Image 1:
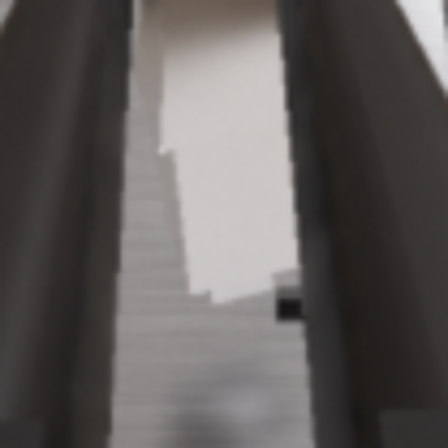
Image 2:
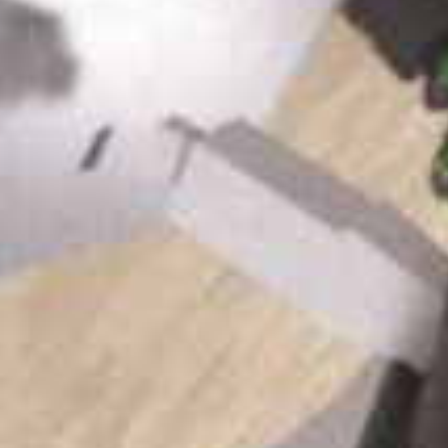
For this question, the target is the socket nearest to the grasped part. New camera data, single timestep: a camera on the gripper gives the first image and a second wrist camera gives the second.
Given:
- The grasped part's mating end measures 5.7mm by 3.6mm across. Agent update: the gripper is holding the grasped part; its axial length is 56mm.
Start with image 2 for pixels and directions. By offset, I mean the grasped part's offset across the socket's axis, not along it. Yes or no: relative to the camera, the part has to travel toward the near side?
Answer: No
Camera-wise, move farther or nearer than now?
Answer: Farther
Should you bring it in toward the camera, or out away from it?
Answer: Out away from it
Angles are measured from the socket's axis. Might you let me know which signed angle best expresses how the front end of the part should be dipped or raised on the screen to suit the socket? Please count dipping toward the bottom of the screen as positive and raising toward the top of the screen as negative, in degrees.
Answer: -3°
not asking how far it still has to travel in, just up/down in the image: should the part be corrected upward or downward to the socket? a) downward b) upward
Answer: a
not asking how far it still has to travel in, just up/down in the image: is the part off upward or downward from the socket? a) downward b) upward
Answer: b
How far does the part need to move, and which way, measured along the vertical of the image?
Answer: 5.1 mm toward the bottom
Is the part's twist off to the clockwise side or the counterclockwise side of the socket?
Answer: counterclockwise
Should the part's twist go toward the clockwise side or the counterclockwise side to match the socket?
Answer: clockwise
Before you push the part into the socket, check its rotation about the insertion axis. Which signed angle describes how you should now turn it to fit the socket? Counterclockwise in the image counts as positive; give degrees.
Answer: -15°
